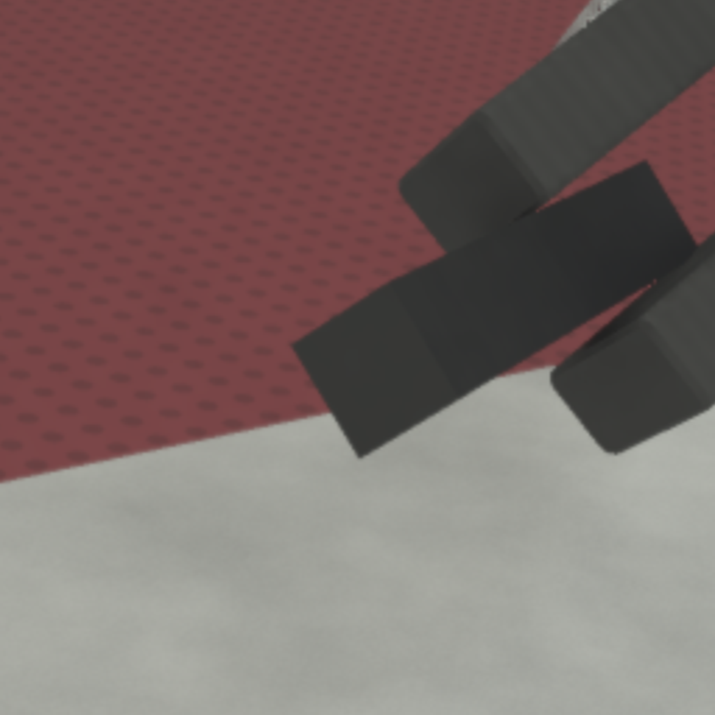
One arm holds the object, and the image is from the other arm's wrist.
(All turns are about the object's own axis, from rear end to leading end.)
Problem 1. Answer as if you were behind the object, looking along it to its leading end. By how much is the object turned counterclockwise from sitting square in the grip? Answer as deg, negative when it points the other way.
5.0
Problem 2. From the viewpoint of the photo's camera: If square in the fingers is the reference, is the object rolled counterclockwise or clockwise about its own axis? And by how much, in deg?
clockwise, 5.0 degrees
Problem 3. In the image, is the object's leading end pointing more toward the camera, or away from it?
toward
